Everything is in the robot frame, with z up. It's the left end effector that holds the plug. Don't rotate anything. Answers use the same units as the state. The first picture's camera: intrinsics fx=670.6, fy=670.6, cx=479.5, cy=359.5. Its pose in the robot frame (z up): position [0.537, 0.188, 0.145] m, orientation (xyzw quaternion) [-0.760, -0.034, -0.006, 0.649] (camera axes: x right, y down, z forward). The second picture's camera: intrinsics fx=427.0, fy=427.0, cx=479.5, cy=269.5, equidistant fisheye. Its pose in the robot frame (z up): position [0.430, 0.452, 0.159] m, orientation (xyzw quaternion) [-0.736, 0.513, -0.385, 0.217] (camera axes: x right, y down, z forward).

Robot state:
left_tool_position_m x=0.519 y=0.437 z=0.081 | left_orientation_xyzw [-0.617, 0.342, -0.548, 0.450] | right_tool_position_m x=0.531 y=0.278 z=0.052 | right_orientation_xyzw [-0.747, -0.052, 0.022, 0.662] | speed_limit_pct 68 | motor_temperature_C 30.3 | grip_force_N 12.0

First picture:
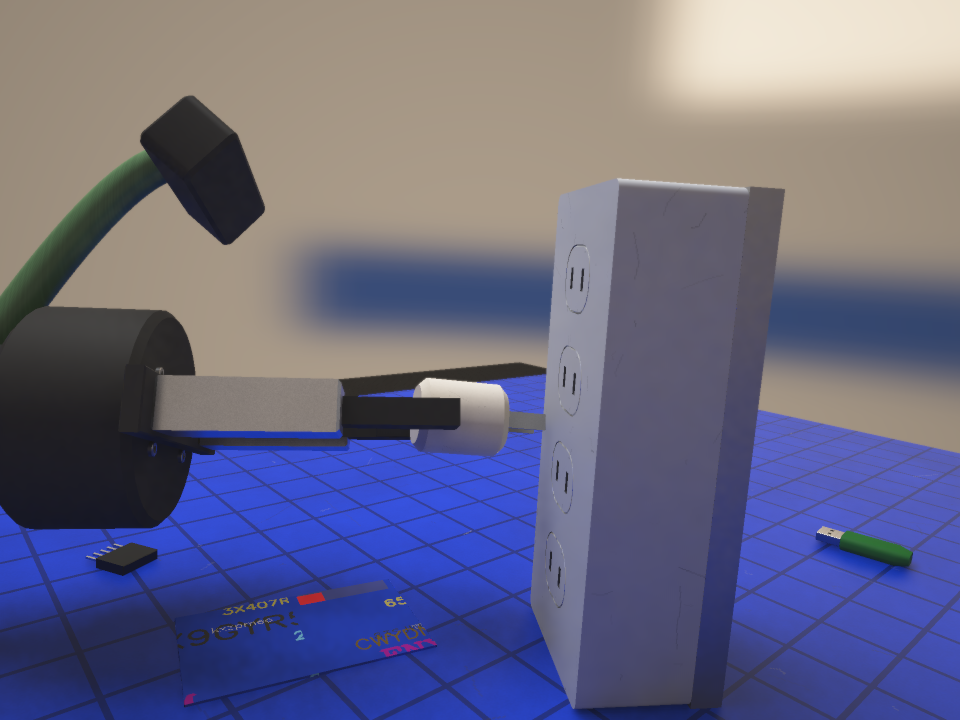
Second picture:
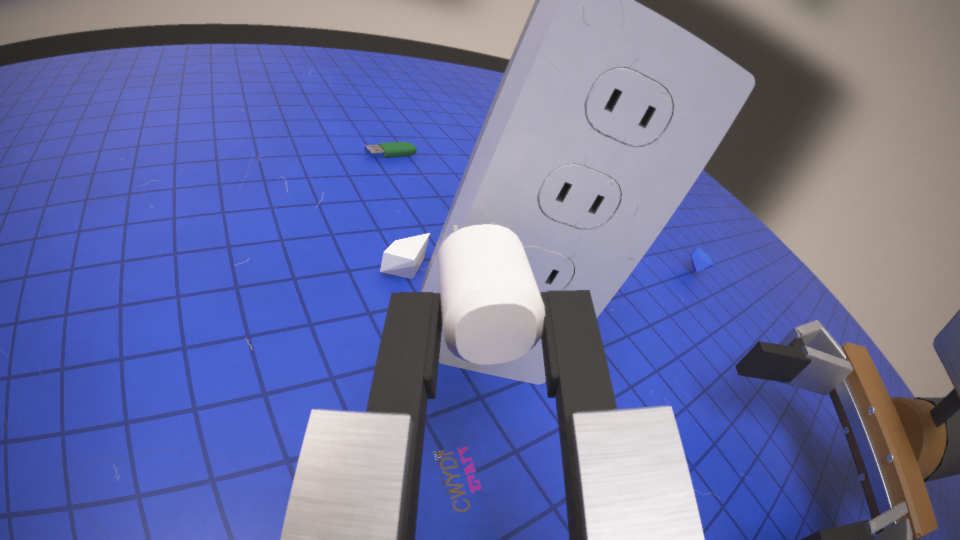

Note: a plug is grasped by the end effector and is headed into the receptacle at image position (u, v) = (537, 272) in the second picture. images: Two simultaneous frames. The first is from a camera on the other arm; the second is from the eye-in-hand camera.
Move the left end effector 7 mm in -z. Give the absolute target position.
x=0.519 y=0.437 z=0.074
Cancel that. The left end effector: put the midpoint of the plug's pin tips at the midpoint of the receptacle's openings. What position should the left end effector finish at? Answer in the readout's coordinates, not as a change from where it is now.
x=0.527 y=0.408 z=0.070
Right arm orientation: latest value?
[-0.747, -0.052, 0.022, 0.662]
